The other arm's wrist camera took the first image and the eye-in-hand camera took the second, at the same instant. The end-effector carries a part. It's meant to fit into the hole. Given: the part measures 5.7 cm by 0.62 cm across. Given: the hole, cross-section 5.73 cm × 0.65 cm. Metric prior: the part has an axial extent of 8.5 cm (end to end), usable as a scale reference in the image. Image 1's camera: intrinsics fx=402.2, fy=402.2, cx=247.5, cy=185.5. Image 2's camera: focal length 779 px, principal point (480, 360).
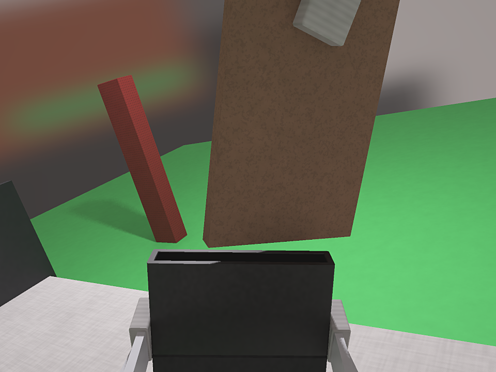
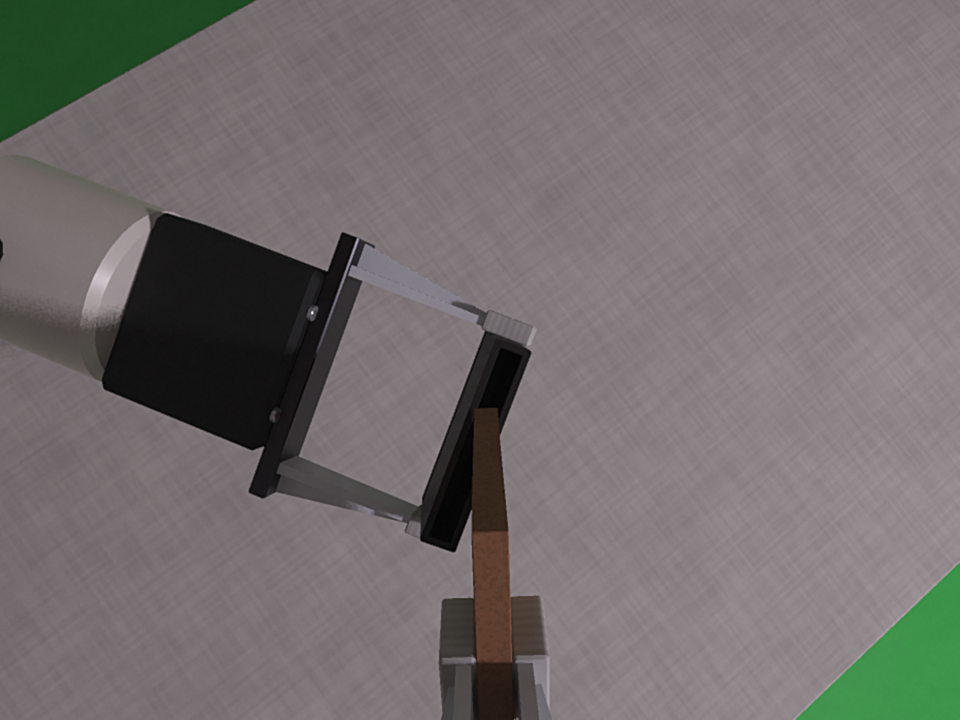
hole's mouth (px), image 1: (241, 256)
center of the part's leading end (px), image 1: (280, 238)
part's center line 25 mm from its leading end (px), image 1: (291, 171)
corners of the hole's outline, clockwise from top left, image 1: (158, 251), (323, 253), (327, 262), (154, 260)
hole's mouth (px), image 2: (475, 446)
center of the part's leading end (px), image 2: (489, 507)
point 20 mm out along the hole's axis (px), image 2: (479, 462)
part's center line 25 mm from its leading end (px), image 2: (490, 543)
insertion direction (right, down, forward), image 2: [-0.06, -0.10, 0.99]
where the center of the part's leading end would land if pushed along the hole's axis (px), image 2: (488, 504)
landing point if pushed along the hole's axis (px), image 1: (280, 245)
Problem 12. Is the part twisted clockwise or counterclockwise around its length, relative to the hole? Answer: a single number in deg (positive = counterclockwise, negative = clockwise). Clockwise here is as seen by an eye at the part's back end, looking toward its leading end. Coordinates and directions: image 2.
23
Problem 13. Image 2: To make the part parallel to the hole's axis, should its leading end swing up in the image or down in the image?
down
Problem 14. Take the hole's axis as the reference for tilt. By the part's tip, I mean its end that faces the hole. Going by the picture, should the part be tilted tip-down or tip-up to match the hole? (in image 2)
tip-down
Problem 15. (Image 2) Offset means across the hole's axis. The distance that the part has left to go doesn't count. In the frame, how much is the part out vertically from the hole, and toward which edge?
16.6 mm, toward the bottom edge
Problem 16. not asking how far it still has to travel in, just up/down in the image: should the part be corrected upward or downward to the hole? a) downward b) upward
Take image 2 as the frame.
b
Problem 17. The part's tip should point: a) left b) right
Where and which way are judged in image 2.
a
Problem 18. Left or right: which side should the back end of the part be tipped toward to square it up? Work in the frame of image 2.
Right
